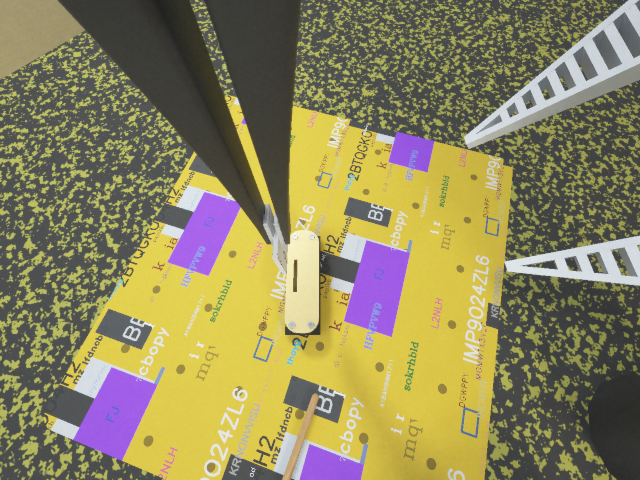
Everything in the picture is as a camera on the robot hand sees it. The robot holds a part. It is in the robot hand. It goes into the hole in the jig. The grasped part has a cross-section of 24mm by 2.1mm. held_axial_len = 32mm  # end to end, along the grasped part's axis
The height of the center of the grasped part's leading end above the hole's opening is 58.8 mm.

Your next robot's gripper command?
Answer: It's lined up and straight, so guide it straight in.

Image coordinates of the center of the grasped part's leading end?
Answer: (285, 253)

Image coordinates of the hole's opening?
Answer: (295, 275)

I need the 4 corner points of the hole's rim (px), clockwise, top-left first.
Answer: (293, 259), (297, 259), (296, 292), (292, 292)

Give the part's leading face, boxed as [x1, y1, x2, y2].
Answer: [282, 232, 288, 274]

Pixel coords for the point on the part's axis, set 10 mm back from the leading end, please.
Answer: (283, 247)

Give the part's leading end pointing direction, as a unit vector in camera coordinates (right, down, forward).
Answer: [0.01, 0.33, 0.94]

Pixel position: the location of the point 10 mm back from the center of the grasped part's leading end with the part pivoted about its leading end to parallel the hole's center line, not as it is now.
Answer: (283, 247)

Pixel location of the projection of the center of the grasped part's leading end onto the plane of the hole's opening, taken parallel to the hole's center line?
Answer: (295, 275)

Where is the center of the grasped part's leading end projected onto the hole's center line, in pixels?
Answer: (285, 252)

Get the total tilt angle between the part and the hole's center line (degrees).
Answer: 0.4 deg
